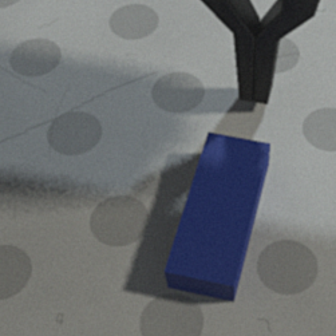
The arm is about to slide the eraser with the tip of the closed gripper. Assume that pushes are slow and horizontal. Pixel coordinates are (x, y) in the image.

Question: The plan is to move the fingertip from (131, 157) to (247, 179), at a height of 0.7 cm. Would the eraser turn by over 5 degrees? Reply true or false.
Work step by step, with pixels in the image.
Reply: In the image, it goes mostly right.
The center of mass is at (220, 213).
The push's line passes above the center of mass.
Pushing right, above the center of mass, turns it clockwise.
Answer: true
